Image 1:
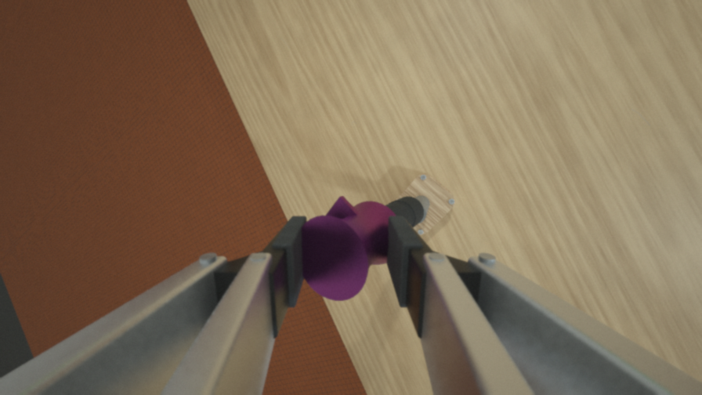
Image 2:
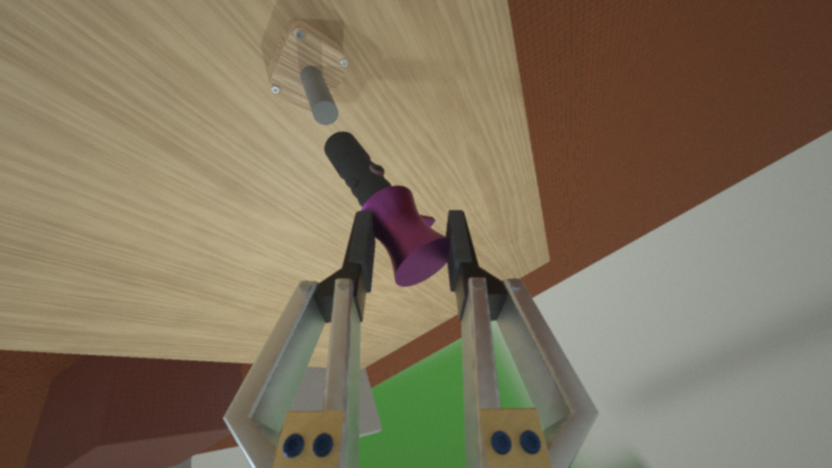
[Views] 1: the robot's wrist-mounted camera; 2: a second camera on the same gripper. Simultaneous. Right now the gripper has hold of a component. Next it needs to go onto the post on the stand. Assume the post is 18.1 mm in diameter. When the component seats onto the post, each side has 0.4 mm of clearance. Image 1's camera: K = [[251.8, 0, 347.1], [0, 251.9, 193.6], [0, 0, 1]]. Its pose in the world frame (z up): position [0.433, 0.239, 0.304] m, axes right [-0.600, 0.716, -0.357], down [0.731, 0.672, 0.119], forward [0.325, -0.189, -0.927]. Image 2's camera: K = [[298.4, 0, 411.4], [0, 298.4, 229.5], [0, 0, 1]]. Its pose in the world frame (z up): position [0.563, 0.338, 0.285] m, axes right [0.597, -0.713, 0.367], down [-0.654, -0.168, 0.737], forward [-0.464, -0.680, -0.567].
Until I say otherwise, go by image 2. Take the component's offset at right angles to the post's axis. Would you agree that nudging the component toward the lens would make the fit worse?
No
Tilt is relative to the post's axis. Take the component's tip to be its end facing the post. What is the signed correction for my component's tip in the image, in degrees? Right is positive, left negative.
9°
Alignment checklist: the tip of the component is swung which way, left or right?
left
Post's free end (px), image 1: [415, 213]
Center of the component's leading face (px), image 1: [408, 211]
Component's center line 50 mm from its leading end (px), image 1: [383, 225]
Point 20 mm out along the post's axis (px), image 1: [412, 218]
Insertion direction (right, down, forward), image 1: [0.36, -0.12, 0.93]
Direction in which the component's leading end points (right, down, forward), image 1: [0.50, -0.11, 0.86]
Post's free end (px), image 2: [325, 113]
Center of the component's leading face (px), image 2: [340, 146]
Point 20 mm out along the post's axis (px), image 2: [331, 128]
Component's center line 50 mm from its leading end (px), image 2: [373, 191]
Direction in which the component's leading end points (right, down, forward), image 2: [-0.51, -0.68, 0.53]
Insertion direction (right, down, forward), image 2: [-0.37, -0.74, 0.57]
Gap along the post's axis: 30.3 mm
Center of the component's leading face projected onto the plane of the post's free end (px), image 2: [331, 122]
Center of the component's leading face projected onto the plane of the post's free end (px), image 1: [413, 204]
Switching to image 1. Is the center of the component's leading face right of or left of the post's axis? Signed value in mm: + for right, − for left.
-2.0
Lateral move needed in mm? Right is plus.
2.0 mm
